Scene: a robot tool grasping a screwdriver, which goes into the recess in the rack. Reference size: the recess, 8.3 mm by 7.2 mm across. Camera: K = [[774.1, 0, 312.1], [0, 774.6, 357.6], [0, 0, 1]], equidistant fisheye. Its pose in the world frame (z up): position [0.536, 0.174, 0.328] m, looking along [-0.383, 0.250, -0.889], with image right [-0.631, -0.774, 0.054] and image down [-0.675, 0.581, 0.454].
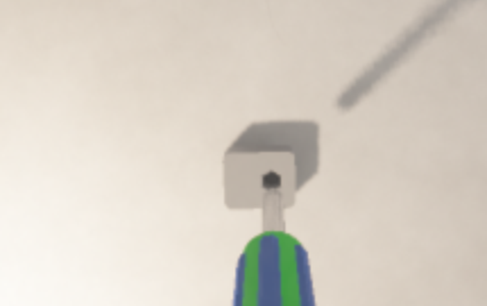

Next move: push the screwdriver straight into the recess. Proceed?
Yes. It's lined up and straight, so guide it straight in.
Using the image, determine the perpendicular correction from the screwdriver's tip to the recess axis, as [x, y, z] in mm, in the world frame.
[0.0, 0.2, 0.0]
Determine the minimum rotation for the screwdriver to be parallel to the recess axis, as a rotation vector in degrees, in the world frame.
[0, 0, 0]
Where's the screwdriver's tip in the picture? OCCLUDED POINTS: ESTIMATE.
(272, 197)
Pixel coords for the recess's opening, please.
(271, 181)
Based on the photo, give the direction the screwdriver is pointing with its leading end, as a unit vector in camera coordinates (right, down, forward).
[-0.05, -0.46, 0.89]
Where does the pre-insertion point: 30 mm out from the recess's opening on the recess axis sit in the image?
(272, 200)
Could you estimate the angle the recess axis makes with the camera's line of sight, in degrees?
13.9°
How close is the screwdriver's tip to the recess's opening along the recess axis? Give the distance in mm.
Can't tell exactly when looking along the axis: probably 8 to 41 mm. A look from the side would help.
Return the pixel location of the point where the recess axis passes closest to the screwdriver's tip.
(272, 197)
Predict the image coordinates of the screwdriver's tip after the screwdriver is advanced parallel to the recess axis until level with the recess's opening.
(272, 180)
